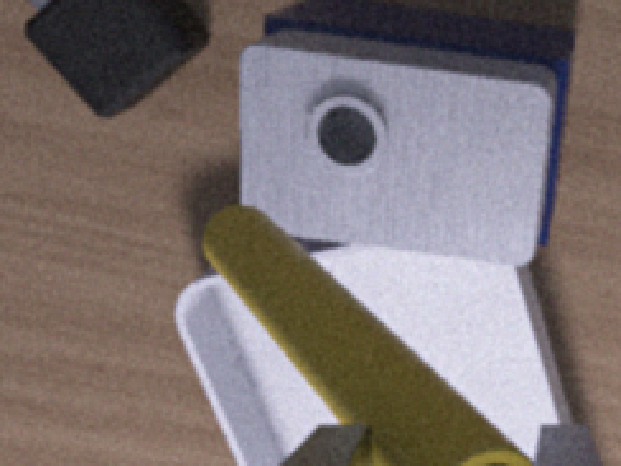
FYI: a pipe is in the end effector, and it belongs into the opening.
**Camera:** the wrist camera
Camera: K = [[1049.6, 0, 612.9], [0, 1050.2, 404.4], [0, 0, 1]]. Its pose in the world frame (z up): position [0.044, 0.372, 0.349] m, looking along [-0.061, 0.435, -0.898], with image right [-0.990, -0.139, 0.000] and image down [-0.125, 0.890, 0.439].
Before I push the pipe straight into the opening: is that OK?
Not yet. Swing the pipe's tail end 31° left, pivoting on its leading end. Move the pipe 1.4 mm left. Then push it straight in.
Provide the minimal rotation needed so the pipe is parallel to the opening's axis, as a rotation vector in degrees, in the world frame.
[-4, 31, 0]
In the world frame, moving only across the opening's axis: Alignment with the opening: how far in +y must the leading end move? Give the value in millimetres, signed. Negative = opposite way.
+0.2
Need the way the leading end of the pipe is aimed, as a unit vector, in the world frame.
[0.52, 0.06, -0.85]
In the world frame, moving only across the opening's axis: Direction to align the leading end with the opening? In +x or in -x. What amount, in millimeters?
+x, 1.4 mm
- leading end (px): (241, 241)
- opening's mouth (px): (346, 136)
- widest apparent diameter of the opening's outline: 63 px
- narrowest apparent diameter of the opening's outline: 56 px
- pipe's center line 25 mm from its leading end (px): (283, 286)
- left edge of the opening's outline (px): (317, 136)
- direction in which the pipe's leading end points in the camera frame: [-0.52, -0.39, 0.76]
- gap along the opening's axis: 83.0 mm
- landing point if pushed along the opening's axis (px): (352, 136)
